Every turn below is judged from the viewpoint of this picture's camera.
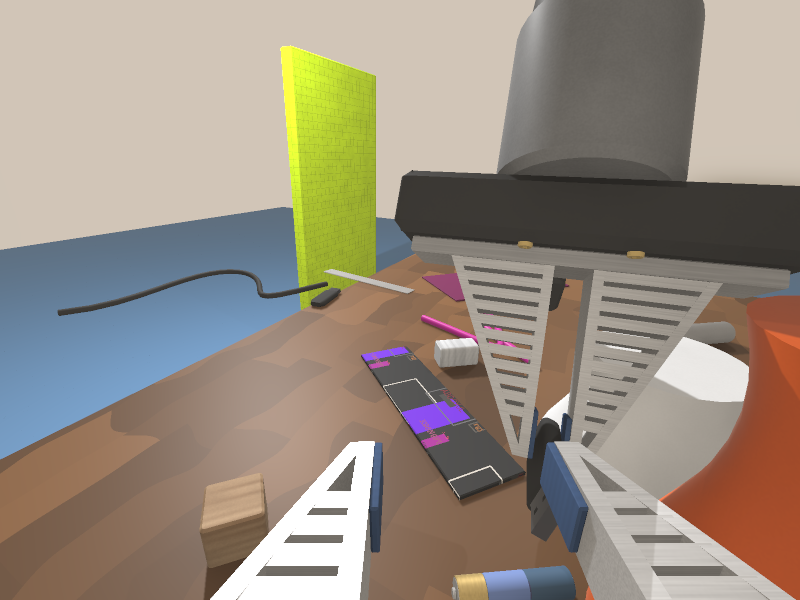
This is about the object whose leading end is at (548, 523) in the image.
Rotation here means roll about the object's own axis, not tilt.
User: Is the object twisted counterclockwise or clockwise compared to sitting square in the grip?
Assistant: clockwise
